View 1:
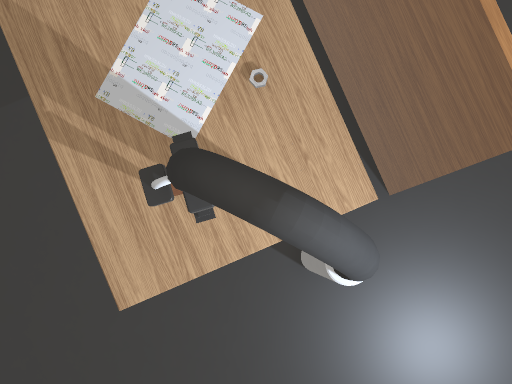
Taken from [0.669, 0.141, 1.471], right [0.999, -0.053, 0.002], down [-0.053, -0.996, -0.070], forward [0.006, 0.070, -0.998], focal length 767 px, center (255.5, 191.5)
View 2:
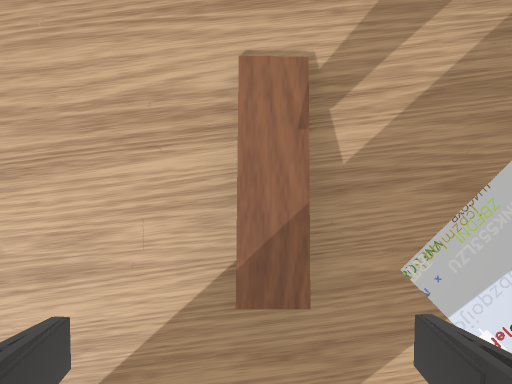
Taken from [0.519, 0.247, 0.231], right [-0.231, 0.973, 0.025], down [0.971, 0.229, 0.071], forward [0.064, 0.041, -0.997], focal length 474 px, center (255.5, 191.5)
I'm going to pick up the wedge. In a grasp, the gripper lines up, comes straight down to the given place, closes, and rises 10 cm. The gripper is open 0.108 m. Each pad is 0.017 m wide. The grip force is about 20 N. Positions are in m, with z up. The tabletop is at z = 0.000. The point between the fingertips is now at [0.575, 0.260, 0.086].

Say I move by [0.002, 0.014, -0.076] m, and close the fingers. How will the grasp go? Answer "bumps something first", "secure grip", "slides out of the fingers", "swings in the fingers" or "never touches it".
secure grip
